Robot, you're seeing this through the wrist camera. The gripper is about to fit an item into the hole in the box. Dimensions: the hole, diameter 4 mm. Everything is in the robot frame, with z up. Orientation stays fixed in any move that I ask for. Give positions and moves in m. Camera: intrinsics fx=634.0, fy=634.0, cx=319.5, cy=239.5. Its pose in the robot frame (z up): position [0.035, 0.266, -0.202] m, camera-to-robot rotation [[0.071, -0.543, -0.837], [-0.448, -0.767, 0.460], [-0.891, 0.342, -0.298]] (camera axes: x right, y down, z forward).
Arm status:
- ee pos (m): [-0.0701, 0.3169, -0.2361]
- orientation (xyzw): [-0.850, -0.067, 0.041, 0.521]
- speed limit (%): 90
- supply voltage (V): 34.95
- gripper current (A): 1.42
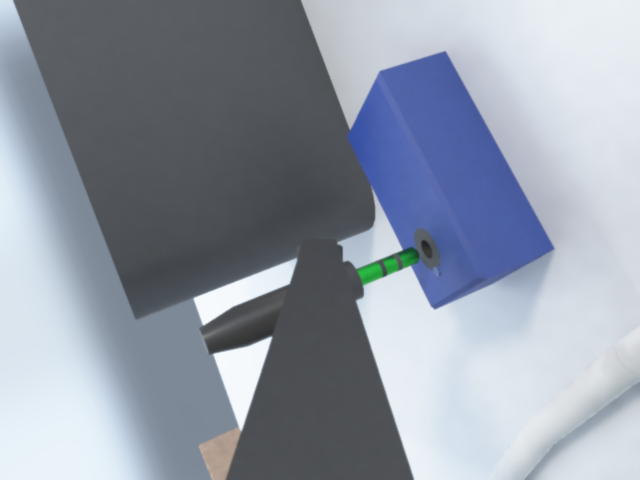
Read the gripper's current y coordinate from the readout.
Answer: 0.3169 m
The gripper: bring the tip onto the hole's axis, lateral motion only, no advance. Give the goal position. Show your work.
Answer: Now at [-0.0701, 0.3169, -0.2361]
Move by [0.0001, 0.0000, 0.0000]
x: -0.0701 + 0.0001 = -0.0700
y: 0.3169 + 0.0000 = 0.3169
z: -0.2361 + 0.0000 = -0.2361
Final answer: [-0.0700, 0.3169, -0.2361]
